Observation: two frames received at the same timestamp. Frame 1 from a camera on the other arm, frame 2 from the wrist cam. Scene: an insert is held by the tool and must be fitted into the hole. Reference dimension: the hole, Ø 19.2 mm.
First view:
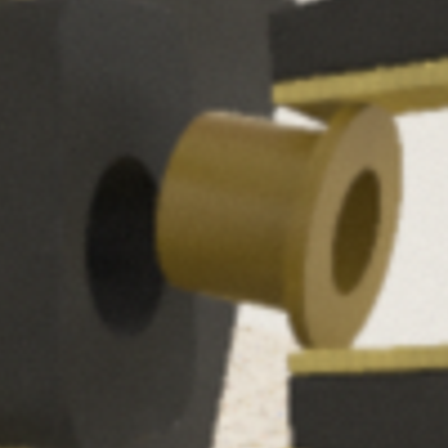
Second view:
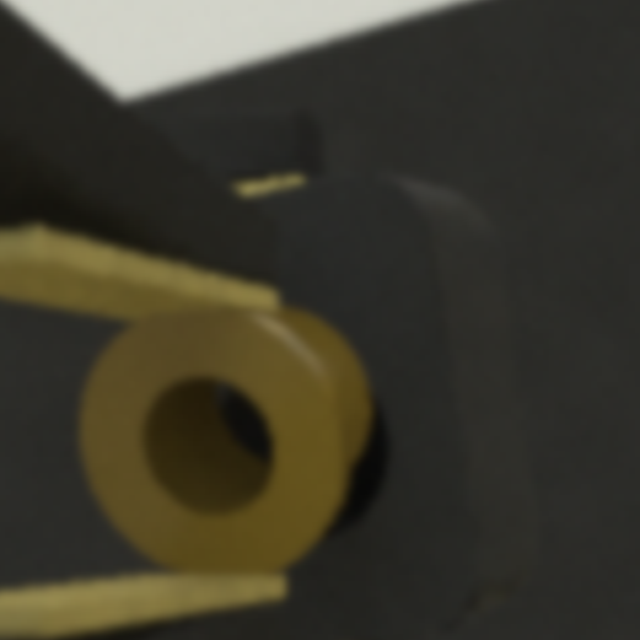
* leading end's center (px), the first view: [200, 201]
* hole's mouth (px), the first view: [128, 247]
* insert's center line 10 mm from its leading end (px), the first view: [290, 218]
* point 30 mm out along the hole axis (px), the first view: [412, 248]
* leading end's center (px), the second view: [279, 401]
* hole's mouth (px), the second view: [298, 447]
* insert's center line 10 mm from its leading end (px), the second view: [239, 427]
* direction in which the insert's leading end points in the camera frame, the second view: [0.34, -0.29, 0.89]
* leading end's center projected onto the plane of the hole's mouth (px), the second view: [306, 398]
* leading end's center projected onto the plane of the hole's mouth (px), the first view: [135, 201]
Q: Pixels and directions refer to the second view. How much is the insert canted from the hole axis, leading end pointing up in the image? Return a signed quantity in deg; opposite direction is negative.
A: 11
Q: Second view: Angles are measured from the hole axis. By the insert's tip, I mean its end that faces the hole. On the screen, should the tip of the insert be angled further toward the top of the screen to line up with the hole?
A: No
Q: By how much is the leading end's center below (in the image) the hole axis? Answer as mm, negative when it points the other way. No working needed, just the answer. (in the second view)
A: -4.8
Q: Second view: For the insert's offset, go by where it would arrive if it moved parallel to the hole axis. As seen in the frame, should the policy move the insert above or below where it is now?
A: Below
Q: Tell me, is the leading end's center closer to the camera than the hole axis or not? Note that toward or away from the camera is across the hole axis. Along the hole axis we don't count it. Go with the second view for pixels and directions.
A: yes
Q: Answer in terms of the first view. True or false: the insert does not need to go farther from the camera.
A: True
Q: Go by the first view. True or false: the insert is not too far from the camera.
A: False
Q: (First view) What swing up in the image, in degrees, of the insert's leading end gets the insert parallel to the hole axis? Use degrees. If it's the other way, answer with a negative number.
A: -11
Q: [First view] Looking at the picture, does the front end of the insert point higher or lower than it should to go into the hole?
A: higher
